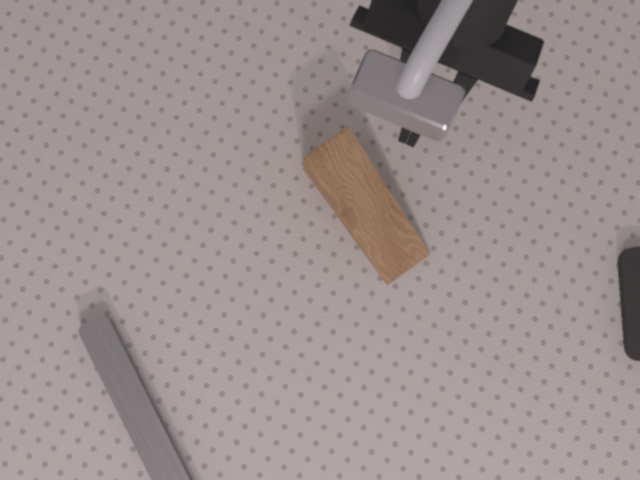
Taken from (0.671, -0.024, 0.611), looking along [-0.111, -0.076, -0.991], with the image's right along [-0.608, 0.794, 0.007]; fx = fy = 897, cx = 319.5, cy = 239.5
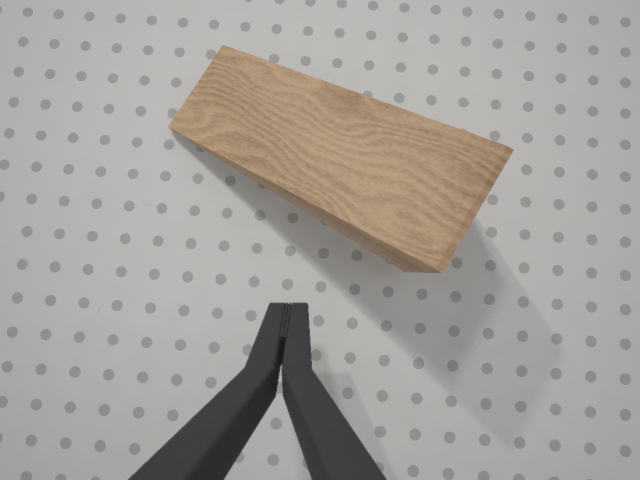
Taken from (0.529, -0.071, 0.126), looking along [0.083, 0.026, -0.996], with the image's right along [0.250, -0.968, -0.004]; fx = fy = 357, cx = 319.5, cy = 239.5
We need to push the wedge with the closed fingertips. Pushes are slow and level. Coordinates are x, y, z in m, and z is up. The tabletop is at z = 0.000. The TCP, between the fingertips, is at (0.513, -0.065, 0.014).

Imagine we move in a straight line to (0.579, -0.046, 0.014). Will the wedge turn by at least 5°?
Yes

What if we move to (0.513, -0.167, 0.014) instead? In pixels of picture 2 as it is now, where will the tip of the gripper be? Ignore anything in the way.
(616, 402)

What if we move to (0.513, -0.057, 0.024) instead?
(258, 313)
